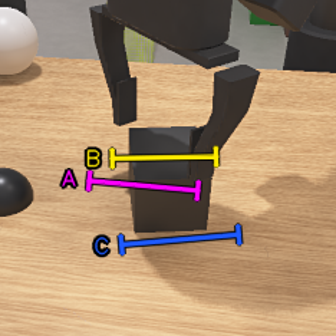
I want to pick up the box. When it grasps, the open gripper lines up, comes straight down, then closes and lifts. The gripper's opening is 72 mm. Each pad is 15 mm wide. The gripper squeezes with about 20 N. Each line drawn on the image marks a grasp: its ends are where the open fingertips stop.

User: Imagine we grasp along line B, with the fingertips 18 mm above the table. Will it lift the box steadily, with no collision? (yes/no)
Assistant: yes
